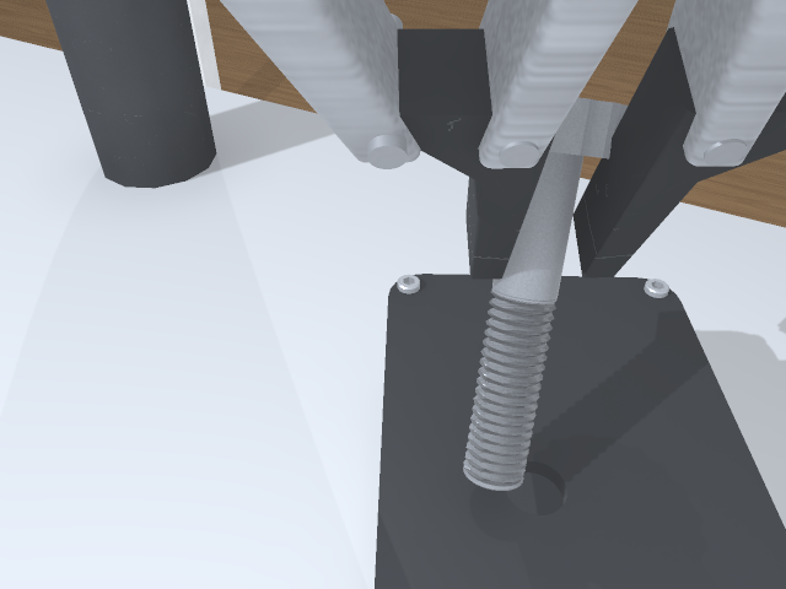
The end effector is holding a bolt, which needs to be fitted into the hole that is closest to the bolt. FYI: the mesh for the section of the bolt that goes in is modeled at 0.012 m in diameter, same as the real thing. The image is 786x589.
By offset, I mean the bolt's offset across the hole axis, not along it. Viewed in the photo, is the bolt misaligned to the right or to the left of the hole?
Left
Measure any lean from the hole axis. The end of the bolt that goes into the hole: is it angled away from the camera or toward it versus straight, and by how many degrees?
Toward the camera, 27.8°
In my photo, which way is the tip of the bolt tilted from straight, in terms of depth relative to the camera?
Toward the camera
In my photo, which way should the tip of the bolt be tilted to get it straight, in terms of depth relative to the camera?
Away from the camera
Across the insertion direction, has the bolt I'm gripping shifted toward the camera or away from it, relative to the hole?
It has shifted toward the camera.
